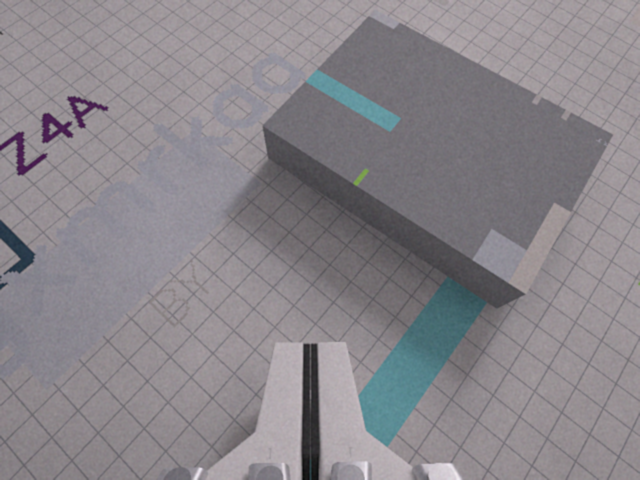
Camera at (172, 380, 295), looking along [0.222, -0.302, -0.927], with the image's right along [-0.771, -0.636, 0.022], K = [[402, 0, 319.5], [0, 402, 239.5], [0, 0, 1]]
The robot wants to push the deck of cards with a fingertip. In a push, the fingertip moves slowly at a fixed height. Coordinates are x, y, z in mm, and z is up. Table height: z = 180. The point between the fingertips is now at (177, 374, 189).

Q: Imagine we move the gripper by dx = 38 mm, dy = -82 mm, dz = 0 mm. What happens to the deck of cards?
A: It slides, and turns clockwise by about 40° (seen from above).

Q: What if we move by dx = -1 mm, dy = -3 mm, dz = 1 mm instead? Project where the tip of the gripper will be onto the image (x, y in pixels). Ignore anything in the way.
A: (321, 362)

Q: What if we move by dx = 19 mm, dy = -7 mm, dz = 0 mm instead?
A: (273, 301)

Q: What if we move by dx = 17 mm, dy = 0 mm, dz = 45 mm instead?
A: (225, 272)

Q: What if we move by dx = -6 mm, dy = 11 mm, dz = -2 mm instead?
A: (300, 421)

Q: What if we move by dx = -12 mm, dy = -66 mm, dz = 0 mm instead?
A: (484, 215)

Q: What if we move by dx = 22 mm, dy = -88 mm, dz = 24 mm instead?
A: (456, 51)

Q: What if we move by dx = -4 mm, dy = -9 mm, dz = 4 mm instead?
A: (346, 350)
